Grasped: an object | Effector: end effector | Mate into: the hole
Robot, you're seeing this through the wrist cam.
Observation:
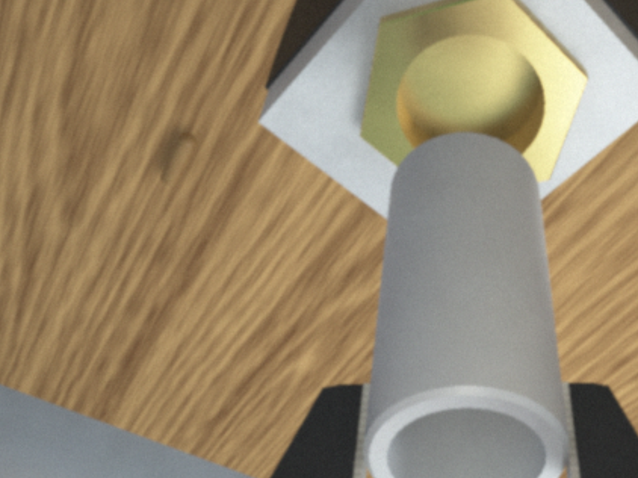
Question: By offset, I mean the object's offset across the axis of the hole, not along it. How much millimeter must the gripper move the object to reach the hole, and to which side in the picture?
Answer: 2 mm to the right
